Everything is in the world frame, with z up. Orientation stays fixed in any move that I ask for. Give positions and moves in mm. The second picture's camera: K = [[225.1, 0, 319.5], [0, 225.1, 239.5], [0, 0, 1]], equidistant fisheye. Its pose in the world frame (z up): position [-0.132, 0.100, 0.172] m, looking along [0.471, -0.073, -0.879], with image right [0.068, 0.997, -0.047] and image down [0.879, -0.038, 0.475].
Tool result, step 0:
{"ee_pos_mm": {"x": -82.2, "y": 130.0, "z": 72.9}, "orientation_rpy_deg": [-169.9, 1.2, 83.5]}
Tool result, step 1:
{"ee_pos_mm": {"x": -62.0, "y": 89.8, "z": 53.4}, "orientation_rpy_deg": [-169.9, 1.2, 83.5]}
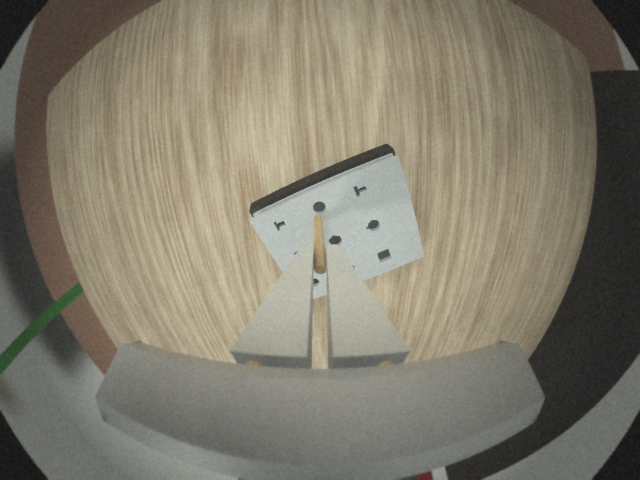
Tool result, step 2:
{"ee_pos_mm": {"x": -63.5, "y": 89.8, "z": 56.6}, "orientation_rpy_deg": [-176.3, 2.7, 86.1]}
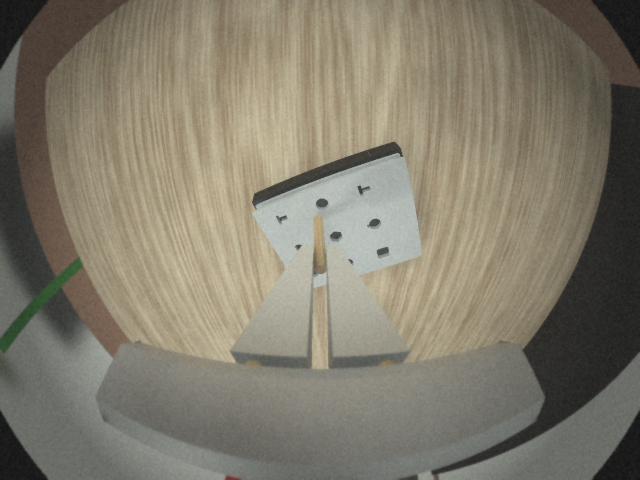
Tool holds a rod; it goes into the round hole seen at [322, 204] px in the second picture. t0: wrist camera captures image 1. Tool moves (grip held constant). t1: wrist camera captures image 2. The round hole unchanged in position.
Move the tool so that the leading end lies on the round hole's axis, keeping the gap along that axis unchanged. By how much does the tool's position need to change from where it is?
{"x": -10.3, "y": 3.7, "z": 1.1}
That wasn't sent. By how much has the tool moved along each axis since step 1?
{"x": -1.5, "y": 0.0, "z": 3.2}
